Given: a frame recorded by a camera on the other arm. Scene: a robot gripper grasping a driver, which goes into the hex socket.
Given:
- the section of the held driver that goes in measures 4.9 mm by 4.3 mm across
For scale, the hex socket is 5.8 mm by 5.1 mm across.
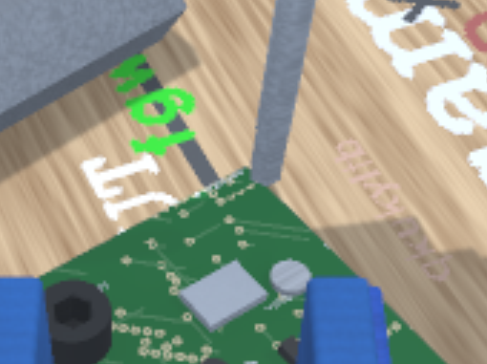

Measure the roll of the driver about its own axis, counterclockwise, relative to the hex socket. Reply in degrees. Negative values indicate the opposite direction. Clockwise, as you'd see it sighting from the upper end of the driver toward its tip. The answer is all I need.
-5

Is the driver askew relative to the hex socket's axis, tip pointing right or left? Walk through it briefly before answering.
Tip at [264, 175]
20 mm back along its center line: [281, 78]
If it were straight, that would be at [277, 72]
The difference has a component of 4.1 px right
At about 7.43 px/mm, that's 4.1 / 7.43 = 0.6 mm
Its upper end leans asin(0.6 / 20) = 2° that way, so its tip points left
Answer: Left

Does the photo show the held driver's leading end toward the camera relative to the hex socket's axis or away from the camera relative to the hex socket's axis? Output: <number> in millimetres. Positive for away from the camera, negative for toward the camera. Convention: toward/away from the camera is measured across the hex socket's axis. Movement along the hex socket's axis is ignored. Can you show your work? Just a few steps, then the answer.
Tip at [264, 175], hex socket at [72, 310]
Gap along the axis ≈ 6.4 mm
Pushed straight in, it lands at [261, 204]
Its miss has a component of 112.7 px away from the camera
Scale that way ≈ 5.27 px/mm
Offset = 112.7 / 5.27 = 21.4 mm
Answer: 21.4

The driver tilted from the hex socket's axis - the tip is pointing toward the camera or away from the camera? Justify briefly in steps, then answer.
Tip at [264, 175]
20 mm back along its center line: [281, 78]
If it were straight, that would be at [277, 72]
The difference has a component of 5.0 px toward the camera
At about 5.18 px/mm, that's 5.0 / 5.18 = 1.0 mm
Its upper end leans asin(1.0 / 20) = 3° that way, so its tip points away from the camera
Answer: Away

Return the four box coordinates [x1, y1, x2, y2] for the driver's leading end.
[250, 163, 279, 187]

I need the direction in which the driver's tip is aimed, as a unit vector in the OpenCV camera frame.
[-0.05, 0.51, 0.86]

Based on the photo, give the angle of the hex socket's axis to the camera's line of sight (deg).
37°
